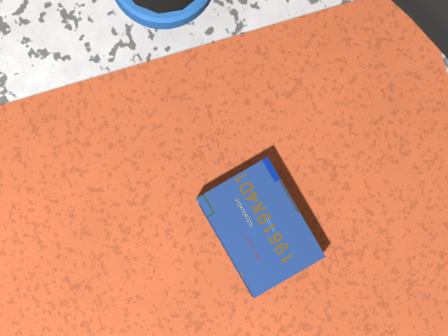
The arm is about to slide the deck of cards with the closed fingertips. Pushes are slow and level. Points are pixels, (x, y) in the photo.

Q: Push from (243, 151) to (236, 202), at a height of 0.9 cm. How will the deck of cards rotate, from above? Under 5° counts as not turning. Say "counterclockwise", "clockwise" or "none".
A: counterclockwise
